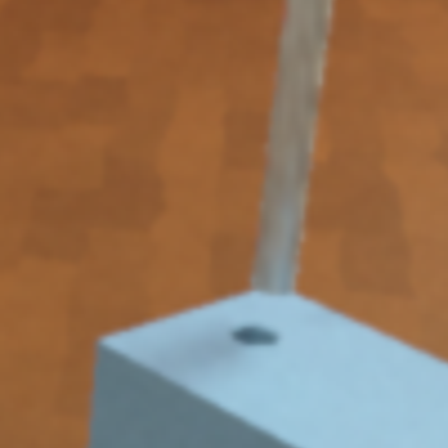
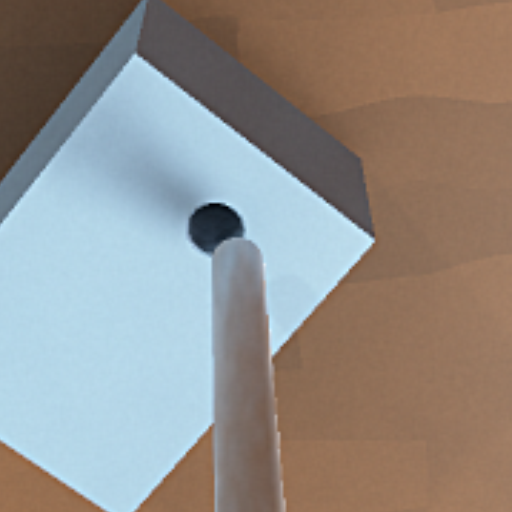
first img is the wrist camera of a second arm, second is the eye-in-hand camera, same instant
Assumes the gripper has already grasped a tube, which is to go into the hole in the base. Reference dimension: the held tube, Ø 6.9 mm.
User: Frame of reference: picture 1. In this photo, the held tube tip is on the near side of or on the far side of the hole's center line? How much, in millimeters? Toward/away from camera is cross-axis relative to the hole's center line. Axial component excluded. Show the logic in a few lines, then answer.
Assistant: Picture 1: tip at (272, 287), hole at (255, 335)
Picture 2: tip at (237, 262), hole at (215, 229)
Let g be the gap along the axis, d the offset away from picture 1's camera, and s the offset to the right in picture 1
s ≈ 1.8 mm
In picture 1 it looks 8.0 mm out along the axis: 0.91 g + 0.41 d = 8.0
In picture 2 it looks 3.1 mm across the axis (right is positive): 1.0 d + 0.09 s = 3.1
Solving: g = 7.5 mm, d = 2.9 mm
Answer: Far side, 2.9 mm
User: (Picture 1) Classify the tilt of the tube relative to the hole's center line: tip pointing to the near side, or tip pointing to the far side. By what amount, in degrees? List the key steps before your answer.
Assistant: If it were straight, the tube would be seen about 67° from end-on
It's seen about 69° from end-on
Its rear end leans 69 - 67 = 2° to the far side, so its tip points to the near side
Answer: Near side, 2°
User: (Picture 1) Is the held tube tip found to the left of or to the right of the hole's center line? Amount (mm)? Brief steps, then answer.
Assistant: Tip at (272, 287), hole at (255, 335)
Gap along the axis ≈ 7.4 mm
Pushed straight in, it lands at (267, 329)
Its miss has a component of 11.4 px right
Scale that way ≈ 6.27 px/mm
Offset = 11.4 / 6.27 = 1.8 mm
Answer: Right, 1.8 mm
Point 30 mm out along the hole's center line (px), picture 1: (276, 160)
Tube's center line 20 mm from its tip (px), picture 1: (287, 169)
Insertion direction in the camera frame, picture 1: [-0.03, 0.91, 0.42]
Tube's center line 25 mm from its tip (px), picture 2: (241, 339)
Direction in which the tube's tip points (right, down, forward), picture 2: [-0.05, -0.46, 0.88]
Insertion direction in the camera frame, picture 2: [-0.03, -0.46, 0.89]
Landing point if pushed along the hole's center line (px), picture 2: (237, 241)
